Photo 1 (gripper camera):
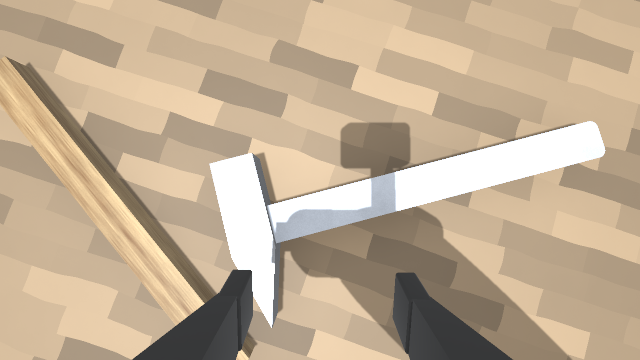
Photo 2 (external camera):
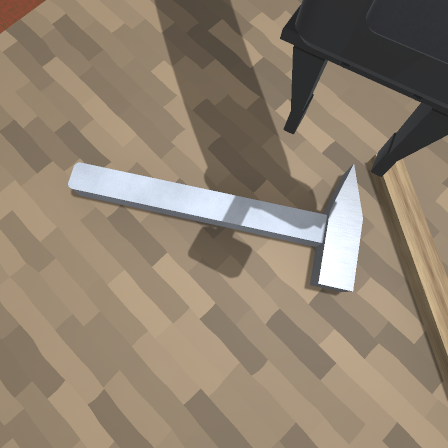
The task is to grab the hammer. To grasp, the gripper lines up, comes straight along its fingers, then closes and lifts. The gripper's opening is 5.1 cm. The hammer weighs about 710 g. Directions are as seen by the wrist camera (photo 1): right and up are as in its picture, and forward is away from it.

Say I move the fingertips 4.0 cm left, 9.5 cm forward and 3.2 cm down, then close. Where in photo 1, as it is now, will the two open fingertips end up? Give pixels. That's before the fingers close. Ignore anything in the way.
(222, 290) and (299, 291)

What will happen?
It slips out of the fingers as they lift.

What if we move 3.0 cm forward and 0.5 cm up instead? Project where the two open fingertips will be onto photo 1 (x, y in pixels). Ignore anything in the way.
(266, 258) and (378, 260)

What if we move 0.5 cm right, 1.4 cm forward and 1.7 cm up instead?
(273, 240) and (399, 242)

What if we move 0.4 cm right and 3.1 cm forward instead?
(275, 269) and (385, 271)

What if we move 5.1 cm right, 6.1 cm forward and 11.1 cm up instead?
(368, 53) and (460, 55)
